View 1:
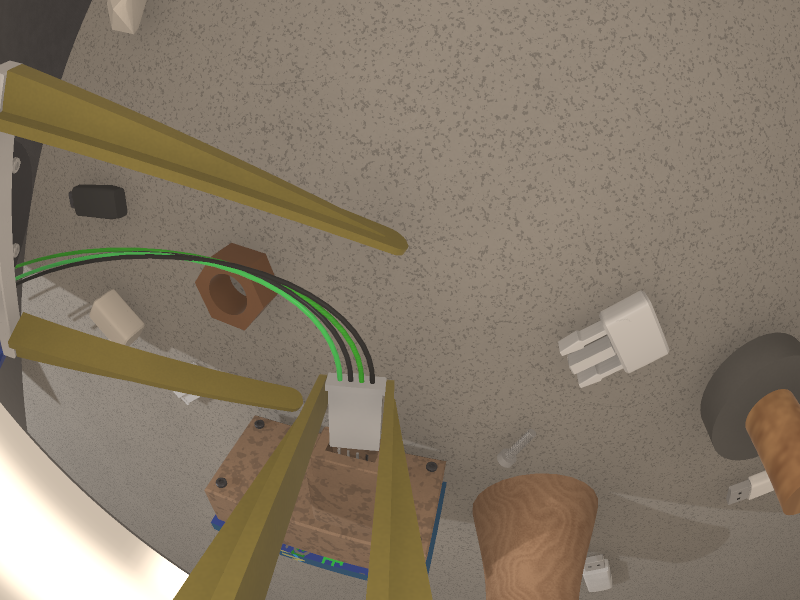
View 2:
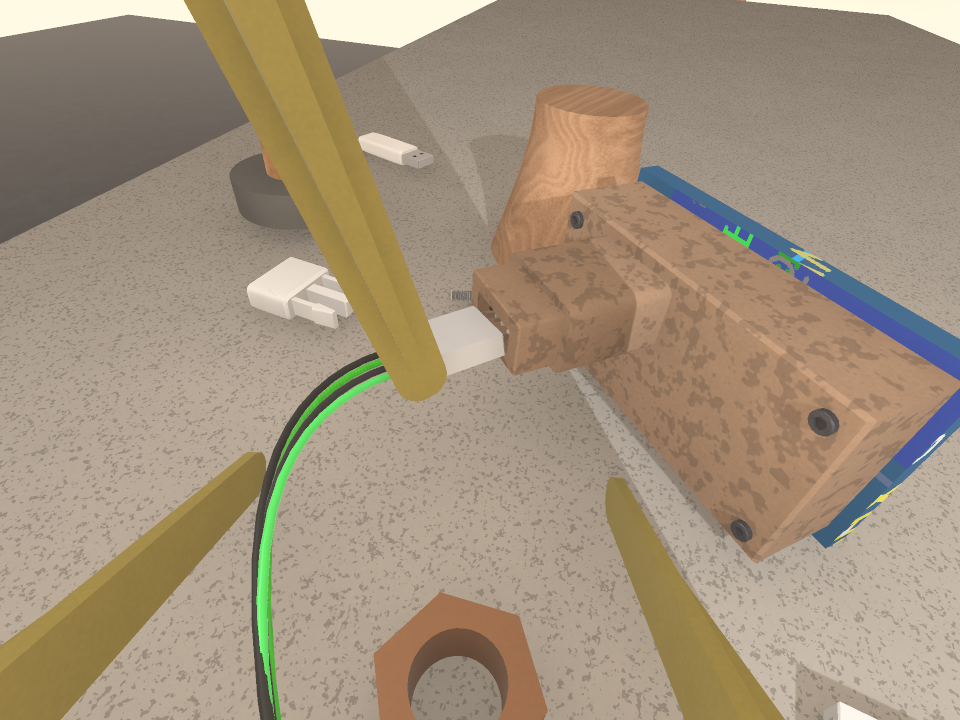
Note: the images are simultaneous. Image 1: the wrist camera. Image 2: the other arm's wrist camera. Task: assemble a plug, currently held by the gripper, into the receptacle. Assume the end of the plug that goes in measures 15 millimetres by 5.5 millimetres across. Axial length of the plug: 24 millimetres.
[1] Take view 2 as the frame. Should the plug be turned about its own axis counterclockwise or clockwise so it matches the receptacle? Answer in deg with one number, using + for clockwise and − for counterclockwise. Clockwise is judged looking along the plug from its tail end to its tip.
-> 10.9

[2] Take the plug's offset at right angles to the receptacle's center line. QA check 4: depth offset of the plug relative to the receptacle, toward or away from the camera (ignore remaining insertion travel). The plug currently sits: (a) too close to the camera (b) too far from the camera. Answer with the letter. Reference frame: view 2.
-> b

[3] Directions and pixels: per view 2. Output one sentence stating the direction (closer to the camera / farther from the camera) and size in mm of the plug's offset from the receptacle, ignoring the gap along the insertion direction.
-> The plug is 2 mm farther from the camera.

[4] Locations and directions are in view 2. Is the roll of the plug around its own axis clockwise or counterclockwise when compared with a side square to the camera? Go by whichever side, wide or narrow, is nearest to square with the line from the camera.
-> Clockwise
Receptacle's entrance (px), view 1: [352, 449]
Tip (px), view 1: [355, 443]
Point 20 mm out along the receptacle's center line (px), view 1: [352, 403]
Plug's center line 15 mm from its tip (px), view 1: [355, 406]
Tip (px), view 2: [489, 329]
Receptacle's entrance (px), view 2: [492, 321]
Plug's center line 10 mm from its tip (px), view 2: [448, 342]
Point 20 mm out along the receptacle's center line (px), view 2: [404, 342]
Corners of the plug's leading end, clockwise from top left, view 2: [474, 305], [503, 333], [505, 354], [477, 325]
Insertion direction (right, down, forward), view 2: [0.91, -0.24, 0.35]
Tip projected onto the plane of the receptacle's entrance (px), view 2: [491, 328]
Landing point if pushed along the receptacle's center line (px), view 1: [355, 444]

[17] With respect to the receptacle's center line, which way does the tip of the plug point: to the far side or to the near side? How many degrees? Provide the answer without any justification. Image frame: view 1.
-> 5.5° to the near side

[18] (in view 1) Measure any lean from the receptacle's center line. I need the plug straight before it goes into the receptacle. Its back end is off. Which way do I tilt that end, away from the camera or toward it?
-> Toward the camera.
